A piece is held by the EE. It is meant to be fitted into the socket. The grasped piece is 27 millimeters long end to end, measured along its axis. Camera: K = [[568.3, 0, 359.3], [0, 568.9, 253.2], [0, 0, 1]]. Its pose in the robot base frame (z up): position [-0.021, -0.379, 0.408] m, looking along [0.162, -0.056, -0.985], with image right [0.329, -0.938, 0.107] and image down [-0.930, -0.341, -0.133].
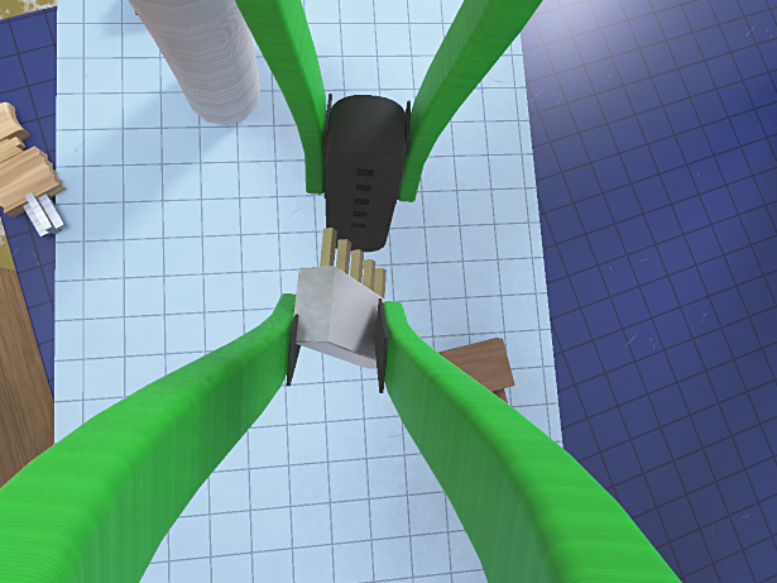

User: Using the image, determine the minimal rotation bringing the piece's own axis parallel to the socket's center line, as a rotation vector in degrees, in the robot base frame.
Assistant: [-1, 3, 0]

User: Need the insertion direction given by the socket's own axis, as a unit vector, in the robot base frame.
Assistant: [0.95, 0.24, -0.22]

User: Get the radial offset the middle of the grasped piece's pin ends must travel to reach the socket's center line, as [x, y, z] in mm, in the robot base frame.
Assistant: [-0.4, -0.3, -2.2]

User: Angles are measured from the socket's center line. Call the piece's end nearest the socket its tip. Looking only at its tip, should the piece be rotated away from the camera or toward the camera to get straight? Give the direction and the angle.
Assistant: Away from the camera, 3°

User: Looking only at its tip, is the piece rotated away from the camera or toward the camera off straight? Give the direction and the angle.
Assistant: Toward the camera, 3°

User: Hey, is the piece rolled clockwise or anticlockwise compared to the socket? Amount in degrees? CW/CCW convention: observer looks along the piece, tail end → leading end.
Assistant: Anticlockwise, 26°

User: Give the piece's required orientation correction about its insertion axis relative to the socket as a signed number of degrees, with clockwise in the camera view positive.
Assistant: 26°

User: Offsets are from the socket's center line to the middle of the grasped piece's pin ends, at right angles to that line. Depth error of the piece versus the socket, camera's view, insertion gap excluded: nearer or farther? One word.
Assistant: nearer

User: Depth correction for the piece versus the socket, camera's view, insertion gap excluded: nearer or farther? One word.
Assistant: farther

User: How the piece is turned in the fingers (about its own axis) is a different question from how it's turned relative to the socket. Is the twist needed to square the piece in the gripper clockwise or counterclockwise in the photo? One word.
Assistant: clockwise

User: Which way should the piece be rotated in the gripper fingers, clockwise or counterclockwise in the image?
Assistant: Clockwise
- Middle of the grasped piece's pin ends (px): [357, 251]
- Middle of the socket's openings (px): [361, 202]
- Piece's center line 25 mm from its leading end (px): [350, 349]
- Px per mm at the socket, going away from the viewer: 1.6
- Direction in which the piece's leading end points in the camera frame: [0.07, -0.95, 0.31]
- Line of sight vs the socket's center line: 64°
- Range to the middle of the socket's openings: 15.4 cm
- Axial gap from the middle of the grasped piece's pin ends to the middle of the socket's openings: 14.9 mm
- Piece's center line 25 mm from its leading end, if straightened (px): [350, 348]
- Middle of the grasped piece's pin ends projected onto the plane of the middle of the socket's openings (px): [361, 199]
